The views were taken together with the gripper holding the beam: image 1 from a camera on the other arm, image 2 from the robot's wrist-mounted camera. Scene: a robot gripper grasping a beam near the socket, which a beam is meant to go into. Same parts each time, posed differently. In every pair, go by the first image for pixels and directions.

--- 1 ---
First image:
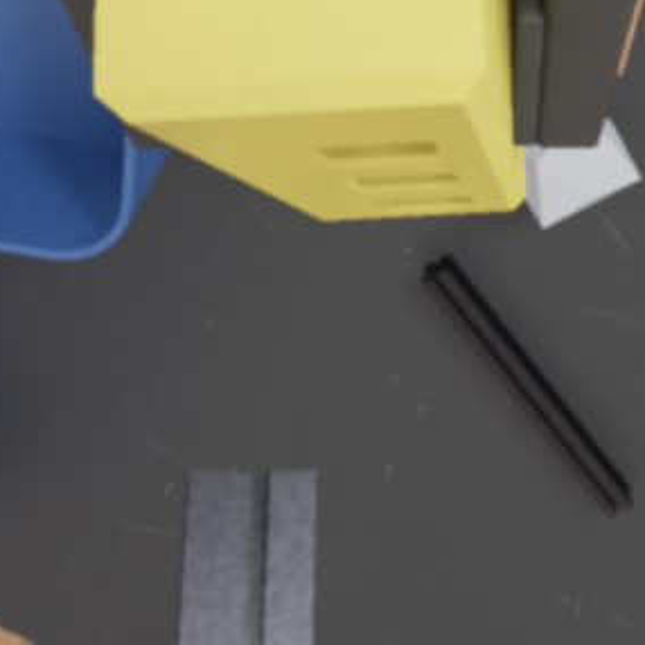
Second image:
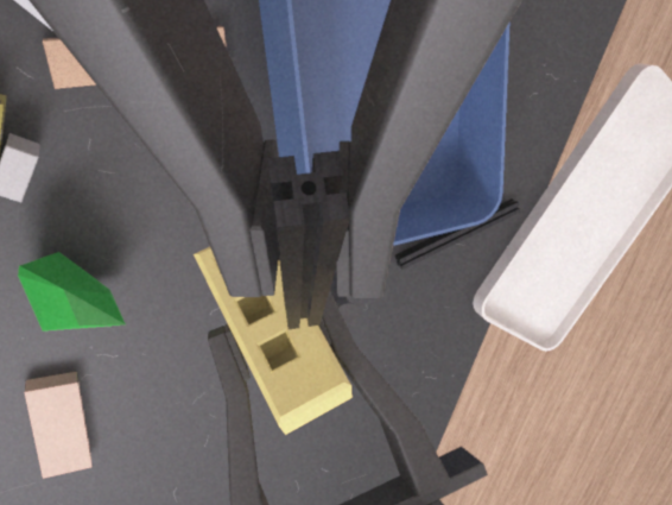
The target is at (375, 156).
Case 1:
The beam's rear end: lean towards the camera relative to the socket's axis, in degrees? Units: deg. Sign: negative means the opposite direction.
11

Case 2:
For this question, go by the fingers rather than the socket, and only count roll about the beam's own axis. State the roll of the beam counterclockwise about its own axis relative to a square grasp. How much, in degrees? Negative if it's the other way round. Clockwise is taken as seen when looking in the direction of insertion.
10

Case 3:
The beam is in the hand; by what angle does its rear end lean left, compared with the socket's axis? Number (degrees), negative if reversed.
2

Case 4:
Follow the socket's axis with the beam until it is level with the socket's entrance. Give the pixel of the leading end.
(248, 162)

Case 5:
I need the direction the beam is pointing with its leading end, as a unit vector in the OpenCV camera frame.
[-0.03, -0.91, 0.41]

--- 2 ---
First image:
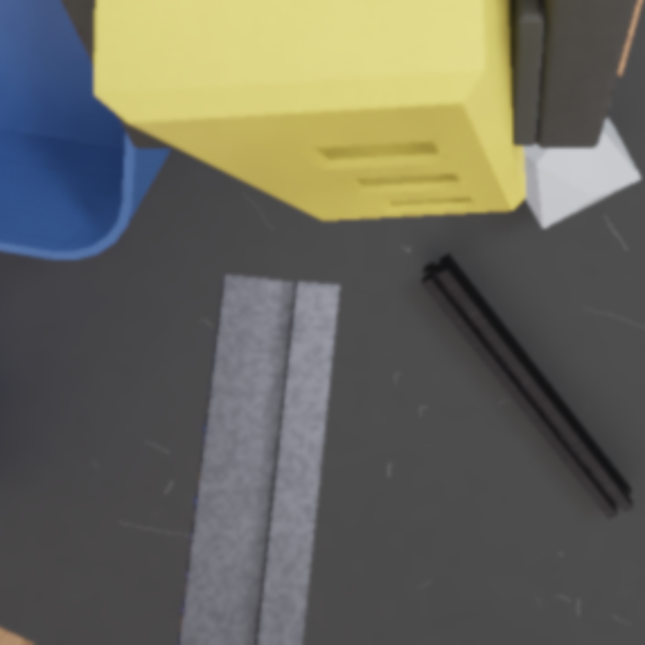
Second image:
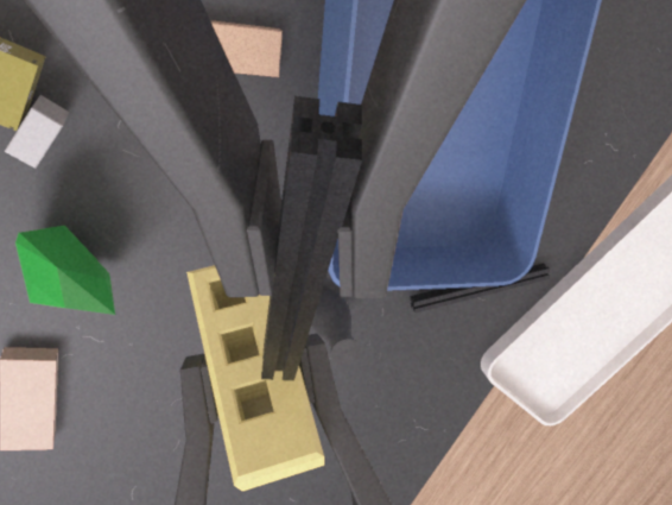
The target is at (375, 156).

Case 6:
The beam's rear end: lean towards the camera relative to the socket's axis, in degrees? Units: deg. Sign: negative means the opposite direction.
-1

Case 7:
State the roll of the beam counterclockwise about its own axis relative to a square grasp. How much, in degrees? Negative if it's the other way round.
0

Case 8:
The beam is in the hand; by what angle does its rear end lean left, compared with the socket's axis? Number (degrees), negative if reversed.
7

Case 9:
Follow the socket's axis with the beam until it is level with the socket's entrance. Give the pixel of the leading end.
(278, 172)

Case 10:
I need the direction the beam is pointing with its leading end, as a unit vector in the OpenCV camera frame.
[0.08, -0.97, 0.21]

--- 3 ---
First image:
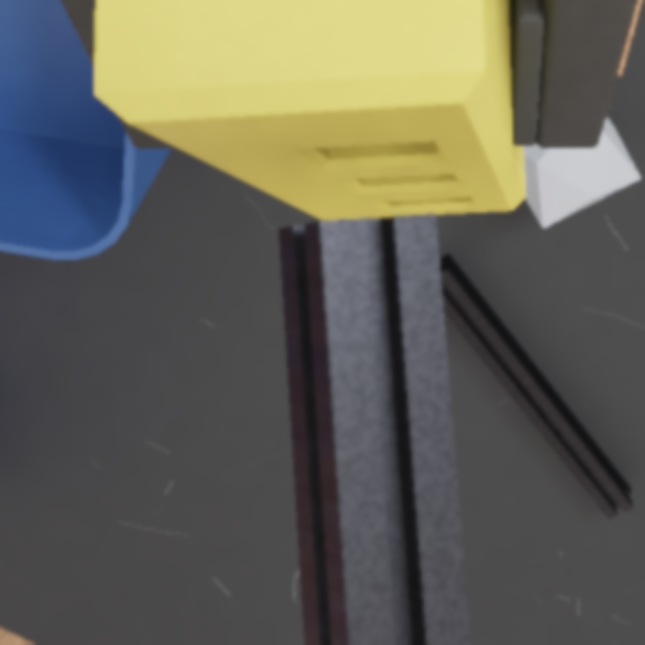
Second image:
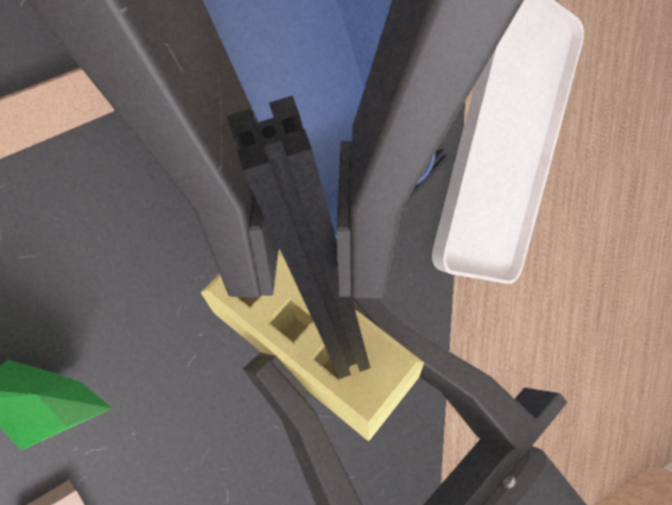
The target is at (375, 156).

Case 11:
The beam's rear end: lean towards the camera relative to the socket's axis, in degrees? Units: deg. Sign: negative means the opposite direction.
-4

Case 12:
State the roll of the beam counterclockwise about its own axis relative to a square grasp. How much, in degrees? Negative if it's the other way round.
19

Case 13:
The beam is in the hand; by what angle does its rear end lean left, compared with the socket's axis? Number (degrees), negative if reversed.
-3

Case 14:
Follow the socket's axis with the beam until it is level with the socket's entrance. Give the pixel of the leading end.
(353, 147)

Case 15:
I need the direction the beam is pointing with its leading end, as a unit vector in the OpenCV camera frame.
[-0.09, -0.99, 0.14]

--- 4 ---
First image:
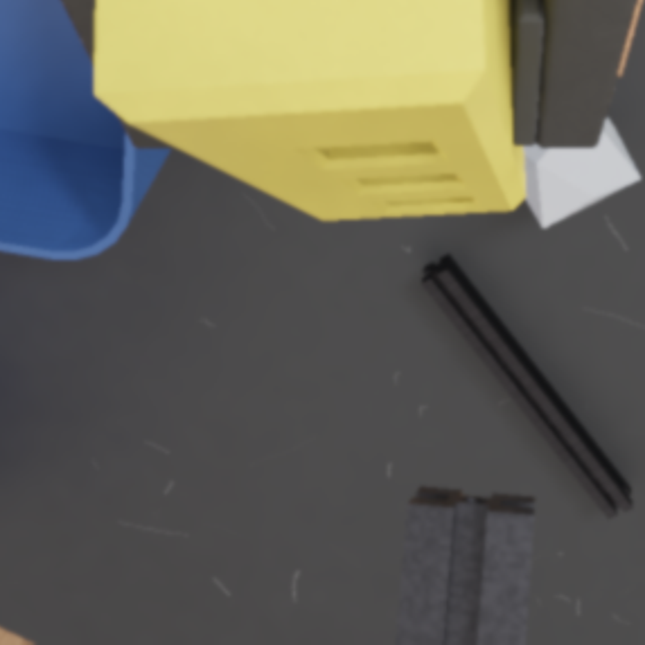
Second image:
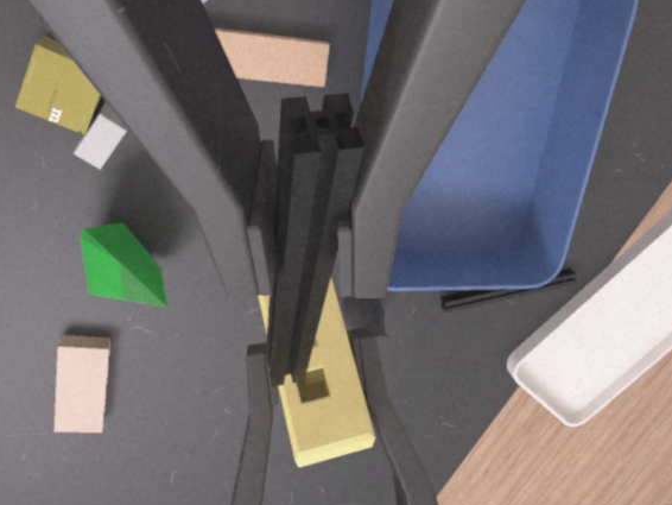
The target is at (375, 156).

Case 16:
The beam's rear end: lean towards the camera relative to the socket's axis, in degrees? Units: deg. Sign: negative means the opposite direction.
-2

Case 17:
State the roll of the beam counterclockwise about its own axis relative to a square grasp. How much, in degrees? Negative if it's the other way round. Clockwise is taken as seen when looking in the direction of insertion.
15

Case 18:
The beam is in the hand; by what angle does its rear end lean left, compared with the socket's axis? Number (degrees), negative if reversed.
7

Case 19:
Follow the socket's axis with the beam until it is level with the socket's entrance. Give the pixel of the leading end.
(459, 151)

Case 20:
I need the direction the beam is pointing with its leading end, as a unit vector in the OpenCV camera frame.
[0.08, -0.98, 0.19]

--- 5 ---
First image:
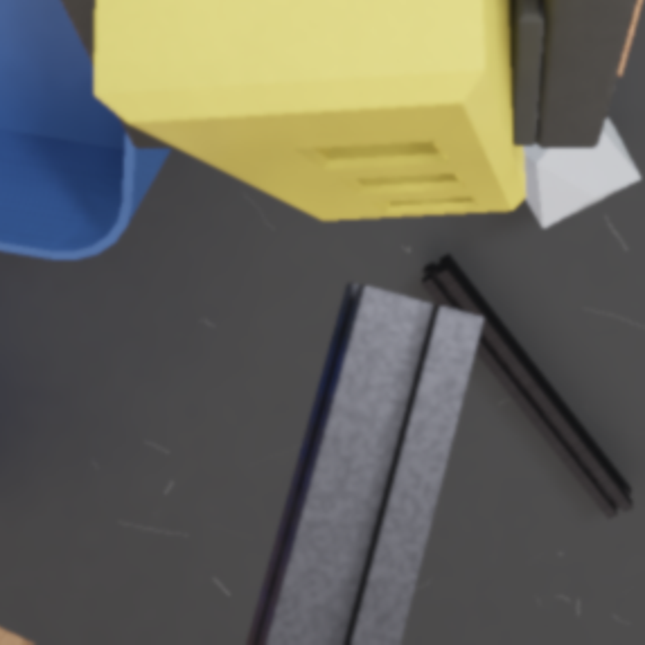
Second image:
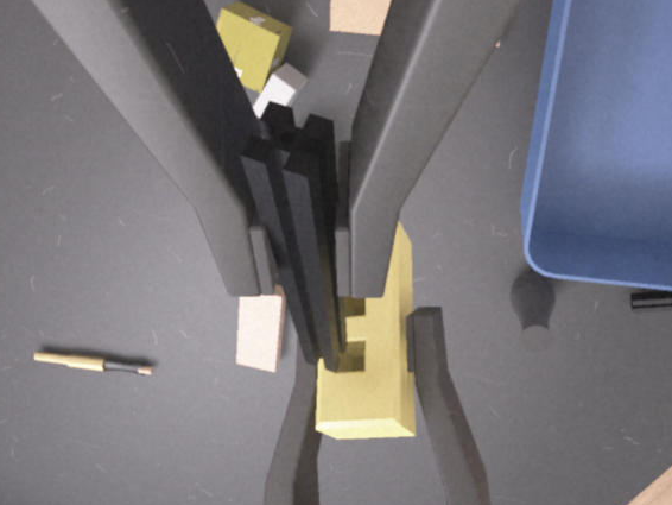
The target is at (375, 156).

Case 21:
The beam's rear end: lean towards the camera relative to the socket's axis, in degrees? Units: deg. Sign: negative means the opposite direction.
-2

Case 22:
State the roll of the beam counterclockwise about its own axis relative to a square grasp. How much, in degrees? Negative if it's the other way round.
-20

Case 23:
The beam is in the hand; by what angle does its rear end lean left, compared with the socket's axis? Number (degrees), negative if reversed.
17

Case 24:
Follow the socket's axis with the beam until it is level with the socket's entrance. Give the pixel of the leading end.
(407, 150)

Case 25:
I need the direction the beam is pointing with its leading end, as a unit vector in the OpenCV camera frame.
[0.25, -0.95, 0.20]
